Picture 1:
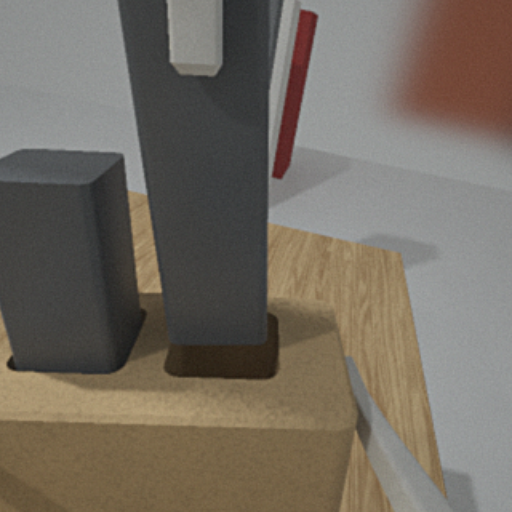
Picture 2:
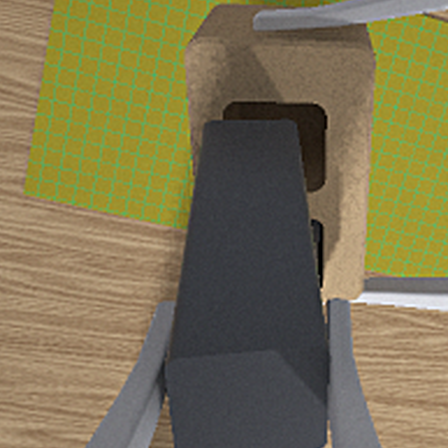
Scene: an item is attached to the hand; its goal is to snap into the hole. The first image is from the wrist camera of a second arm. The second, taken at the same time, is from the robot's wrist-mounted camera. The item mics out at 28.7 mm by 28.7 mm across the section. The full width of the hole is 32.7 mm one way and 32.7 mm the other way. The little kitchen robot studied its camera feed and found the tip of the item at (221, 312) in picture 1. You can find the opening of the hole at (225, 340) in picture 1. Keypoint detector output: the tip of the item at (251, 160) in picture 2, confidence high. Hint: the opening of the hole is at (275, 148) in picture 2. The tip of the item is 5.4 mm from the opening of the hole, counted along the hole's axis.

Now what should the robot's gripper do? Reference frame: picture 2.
Tilt the item's rear end 6° left, pivoting on its leading end. Shift the item 7 mm right and 3 mm toward the camera. Then slide it straight in.

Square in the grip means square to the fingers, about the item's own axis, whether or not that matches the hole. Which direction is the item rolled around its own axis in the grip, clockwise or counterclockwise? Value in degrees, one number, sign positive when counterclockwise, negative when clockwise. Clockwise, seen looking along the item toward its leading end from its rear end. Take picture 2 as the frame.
0

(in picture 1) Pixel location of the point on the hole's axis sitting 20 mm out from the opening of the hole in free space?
(225, 284)

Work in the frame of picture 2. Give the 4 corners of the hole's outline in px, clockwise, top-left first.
(222, 100), (327, 103), (325, 192), (226, 192)

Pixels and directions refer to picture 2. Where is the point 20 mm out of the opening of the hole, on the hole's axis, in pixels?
(271, 177)

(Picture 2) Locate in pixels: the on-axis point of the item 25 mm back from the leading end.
(251, 202)

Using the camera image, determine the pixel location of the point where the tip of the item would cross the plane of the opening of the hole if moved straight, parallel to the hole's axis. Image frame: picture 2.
(253, 153)

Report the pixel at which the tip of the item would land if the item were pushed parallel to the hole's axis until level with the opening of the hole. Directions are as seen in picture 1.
(221, 326)

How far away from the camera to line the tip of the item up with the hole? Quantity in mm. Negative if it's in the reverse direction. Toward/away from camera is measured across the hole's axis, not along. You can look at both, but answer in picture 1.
-7
